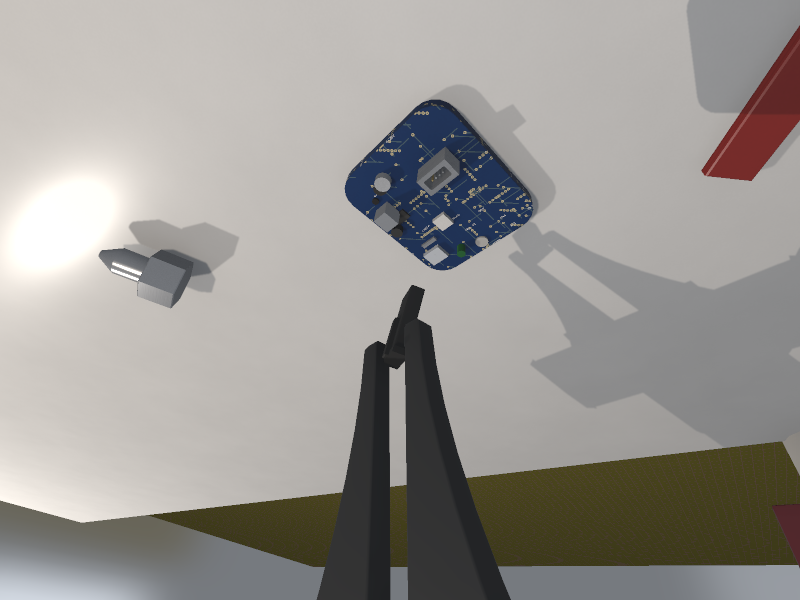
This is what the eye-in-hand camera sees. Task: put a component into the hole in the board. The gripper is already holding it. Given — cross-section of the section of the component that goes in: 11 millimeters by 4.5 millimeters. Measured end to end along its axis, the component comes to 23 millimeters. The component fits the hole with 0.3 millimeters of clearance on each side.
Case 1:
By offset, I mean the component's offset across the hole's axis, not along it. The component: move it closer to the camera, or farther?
Closer
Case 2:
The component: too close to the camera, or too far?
Too far
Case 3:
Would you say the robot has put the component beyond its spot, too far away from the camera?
Yes
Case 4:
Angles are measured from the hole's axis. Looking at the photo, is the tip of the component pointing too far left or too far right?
It's pointing too far right.
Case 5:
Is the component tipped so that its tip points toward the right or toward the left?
Its tip points toward the right.
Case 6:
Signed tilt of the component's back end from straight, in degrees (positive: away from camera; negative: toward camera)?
+11°
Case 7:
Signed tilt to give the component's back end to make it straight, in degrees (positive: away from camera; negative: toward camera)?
-11°
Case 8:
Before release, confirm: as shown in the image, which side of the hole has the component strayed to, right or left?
Left
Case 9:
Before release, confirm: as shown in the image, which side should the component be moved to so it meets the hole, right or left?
Right
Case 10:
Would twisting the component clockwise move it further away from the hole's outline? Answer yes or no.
No
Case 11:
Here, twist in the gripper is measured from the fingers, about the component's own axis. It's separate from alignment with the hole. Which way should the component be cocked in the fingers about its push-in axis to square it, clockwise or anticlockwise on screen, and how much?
clockwise, 26°
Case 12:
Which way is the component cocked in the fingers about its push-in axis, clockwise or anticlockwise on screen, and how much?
anticlockwise, 26°
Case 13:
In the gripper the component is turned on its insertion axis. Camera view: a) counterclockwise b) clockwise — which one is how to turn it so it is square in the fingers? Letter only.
b
